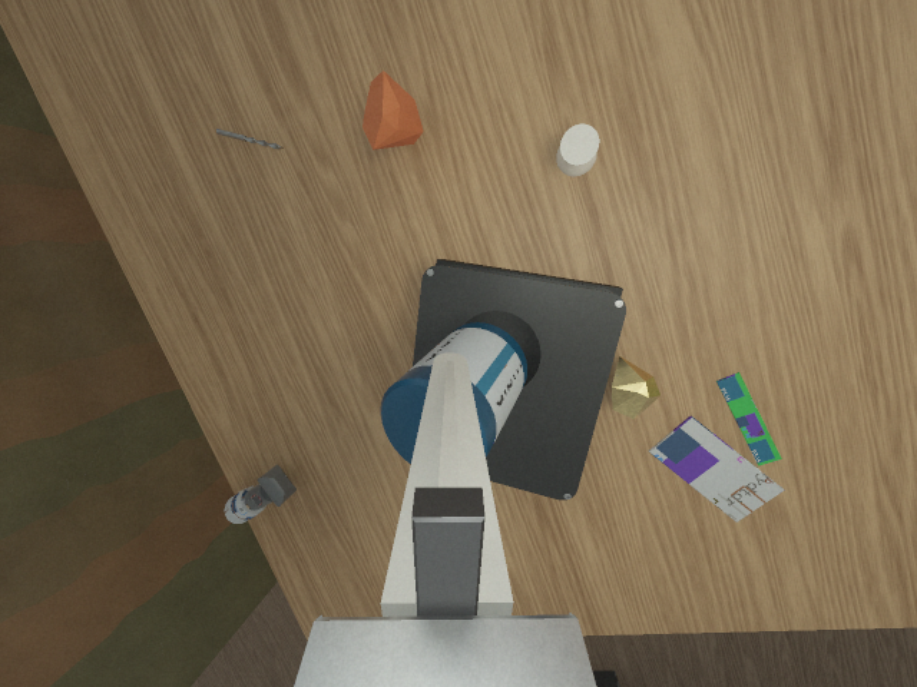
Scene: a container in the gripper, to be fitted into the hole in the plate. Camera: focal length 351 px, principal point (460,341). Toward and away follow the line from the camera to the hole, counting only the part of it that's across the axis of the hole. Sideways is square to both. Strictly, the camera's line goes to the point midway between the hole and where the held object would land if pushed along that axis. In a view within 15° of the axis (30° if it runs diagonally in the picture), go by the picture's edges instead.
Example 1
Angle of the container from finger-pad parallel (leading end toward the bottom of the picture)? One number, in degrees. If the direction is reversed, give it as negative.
0
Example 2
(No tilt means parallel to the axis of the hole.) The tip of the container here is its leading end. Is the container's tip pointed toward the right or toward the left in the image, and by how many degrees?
Toward the right, 5°
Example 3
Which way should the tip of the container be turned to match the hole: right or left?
Left
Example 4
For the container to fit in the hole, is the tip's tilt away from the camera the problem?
No
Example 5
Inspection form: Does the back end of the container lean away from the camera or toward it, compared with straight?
The back end leans 14° away from the camera.
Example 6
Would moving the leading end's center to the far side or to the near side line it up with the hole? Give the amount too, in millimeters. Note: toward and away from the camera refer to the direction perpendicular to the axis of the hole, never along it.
3.2 mm to the near side
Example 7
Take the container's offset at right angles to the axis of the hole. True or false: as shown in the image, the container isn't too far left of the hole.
False
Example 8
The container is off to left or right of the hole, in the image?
Left
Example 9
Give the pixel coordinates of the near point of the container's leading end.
(501,330)
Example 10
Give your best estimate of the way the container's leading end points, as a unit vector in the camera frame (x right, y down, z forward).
[0.41, -0.40, 0.82]
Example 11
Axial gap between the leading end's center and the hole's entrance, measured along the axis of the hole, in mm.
Can't tell exactly at this size: about 0 to 24 mm. A closer look would help.
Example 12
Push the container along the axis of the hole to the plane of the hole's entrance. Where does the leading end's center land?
(489,354)
